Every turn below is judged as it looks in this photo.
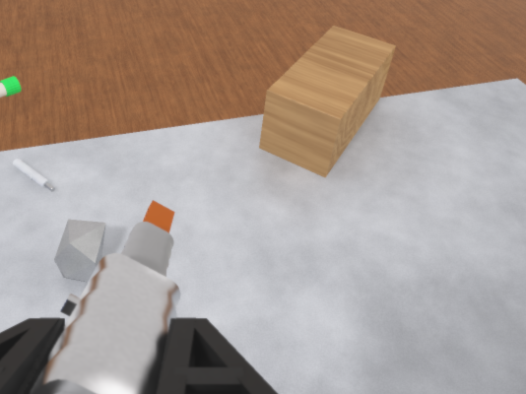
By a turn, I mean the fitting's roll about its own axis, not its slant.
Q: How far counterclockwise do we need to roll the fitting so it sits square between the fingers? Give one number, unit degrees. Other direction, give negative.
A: 30.2
